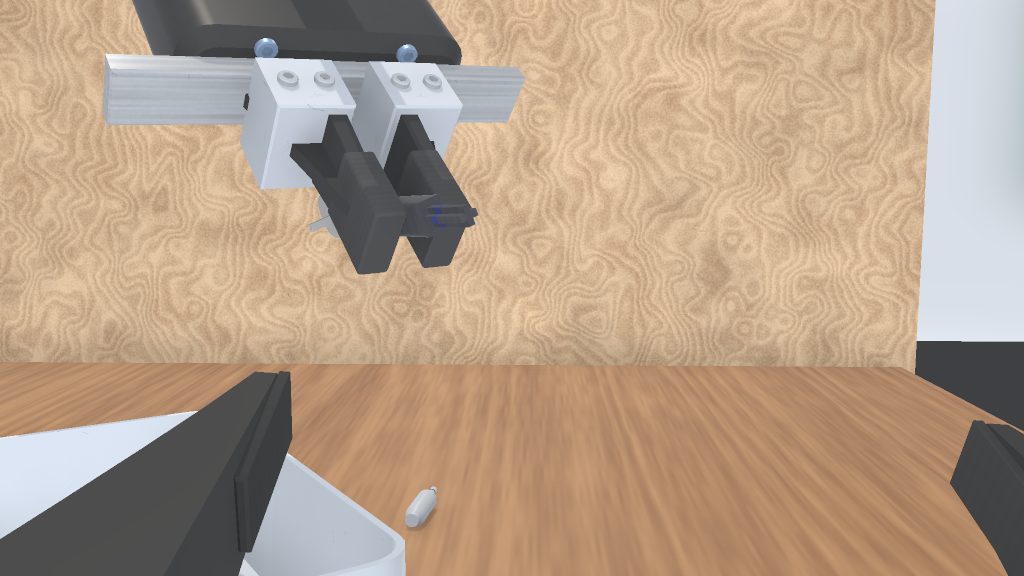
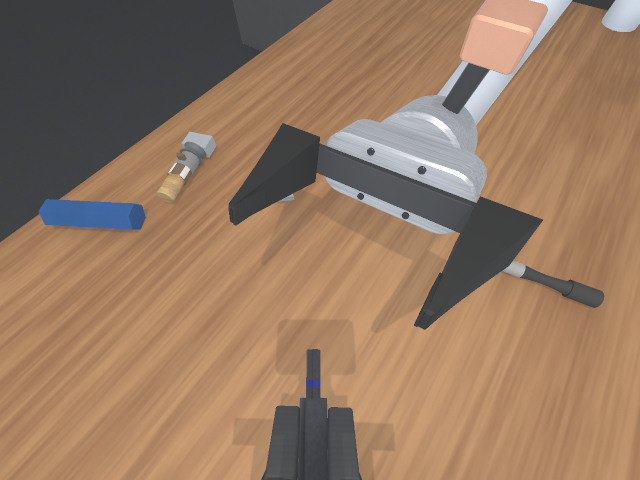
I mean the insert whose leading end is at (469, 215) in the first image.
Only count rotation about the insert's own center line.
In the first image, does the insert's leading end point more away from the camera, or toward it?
toward

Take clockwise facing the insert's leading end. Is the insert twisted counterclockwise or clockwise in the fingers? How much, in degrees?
counterclockwise, 18.9°

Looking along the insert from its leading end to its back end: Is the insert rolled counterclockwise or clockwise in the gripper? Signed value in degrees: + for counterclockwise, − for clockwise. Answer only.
+18.9

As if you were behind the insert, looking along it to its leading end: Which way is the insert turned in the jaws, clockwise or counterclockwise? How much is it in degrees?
clockwise, 18.9°

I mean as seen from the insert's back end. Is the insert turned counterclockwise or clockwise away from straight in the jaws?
clockwise
